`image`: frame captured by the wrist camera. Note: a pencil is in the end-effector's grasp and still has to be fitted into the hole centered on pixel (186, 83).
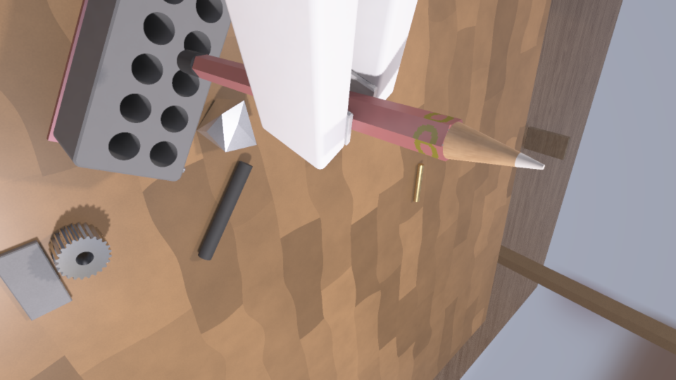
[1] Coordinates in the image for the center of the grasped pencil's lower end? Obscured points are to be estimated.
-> [186, 61]
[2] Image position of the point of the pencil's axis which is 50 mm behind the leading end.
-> [257, 82]
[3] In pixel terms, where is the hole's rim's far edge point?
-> [198, 88]
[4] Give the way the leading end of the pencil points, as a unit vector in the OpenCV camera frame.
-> [-0.70, -0.34, 0.63]
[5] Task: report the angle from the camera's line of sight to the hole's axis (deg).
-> 25 deg
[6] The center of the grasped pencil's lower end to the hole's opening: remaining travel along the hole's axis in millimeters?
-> 35.2 mm
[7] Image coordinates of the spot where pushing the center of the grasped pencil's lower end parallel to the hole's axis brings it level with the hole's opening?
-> [154, 49]
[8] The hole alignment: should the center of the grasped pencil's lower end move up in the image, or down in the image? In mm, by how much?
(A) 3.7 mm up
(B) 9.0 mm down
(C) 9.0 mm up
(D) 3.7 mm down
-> B
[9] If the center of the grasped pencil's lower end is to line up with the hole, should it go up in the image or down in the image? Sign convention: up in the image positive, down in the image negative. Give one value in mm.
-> -9.0
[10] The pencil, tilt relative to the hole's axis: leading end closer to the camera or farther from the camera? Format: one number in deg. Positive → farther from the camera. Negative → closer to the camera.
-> -1
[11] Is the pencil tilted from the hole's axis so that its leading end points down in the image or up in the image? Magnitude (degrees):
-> down, 2 deg
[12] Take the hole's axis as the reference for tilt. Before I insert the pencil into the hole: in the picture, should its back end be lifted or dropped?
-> Dropped
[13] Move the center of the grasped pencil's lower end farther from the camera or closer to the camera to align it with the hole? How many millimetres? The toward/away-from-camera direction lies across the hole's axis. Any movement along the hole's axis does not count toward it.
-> farther, 18.9 mm
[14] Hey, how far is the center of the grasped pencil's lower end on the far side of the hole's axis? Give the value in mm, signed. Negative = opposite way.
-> -18.9
